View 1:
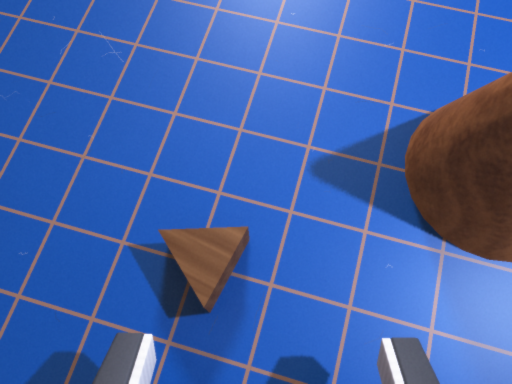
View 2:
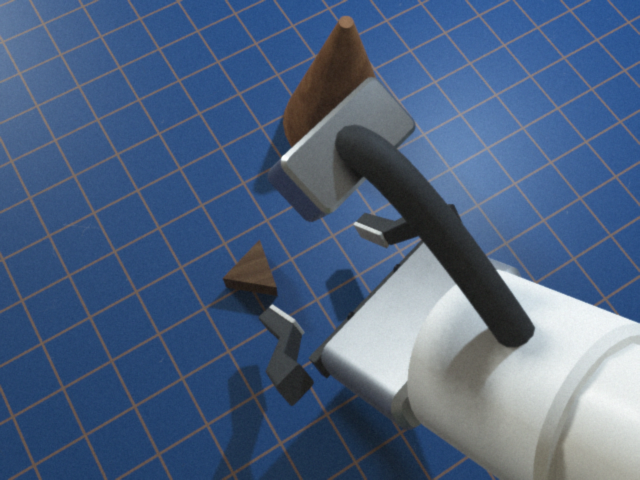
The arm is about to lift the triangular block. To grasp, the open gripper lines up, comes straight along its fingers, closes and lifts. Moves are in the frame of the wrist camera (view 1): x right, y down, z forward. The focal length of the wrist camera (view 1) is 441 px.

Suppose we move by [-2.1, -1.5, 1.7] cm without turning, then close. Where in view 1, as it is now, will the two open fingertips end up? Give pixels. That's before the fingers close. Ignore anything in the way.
[104, 284] and [301, 287]

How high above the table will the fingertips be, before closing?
2.3 cm

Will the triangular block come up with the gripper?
No.
